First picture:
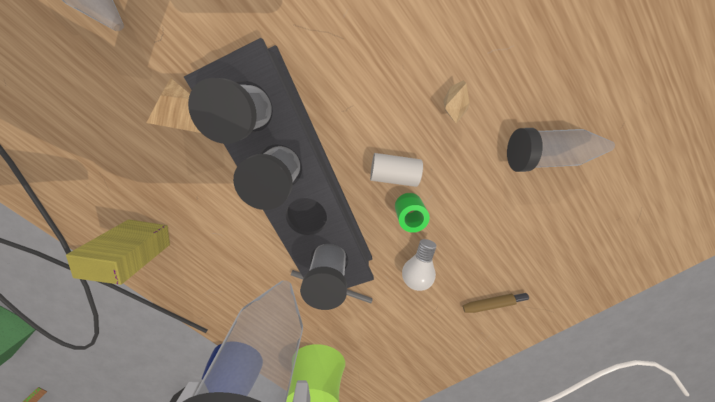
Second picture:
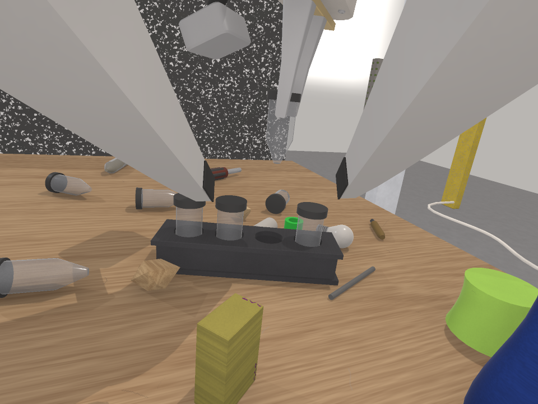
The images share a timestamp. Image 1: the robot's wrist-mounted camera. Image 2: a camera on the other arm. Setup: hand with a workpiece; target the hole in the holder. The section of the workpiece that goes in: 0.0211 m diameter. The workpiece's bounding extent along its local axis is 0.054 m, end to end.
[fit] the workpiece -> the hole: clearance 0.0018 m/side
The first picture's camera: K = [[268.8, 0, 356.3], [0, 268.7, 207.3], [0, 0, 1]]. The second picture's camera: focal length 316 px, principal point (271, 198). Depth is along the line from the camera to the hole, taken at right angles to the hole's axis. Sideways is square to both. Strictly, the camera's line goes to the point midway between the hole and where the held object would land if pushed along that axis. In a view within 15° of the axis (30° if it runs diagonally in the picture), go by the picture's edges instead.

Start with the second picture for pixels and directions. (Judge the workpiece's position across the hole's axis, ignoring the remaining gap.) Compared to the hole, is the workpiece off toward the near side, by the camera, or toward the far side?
Toward the far side, 3.5 mm.
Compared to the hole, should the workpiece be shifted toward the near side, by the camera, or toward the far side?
Toward the near side, 3.5 mm.
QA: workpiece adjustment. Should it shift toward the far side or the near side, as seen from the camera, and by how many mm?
Near side, 3.5 mm
